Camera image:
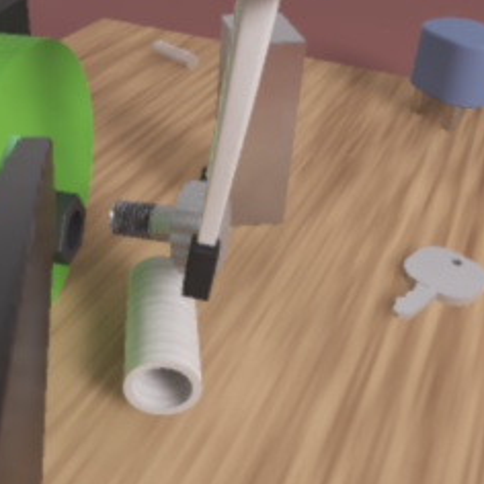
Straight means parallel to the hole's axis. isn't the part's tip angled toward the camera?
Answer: no

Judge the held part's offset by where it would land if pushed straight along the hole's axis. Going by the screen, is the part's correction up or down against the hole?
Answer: The correction is down on the screen.

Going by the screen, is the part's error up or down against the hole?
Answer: The error is up on the screen.
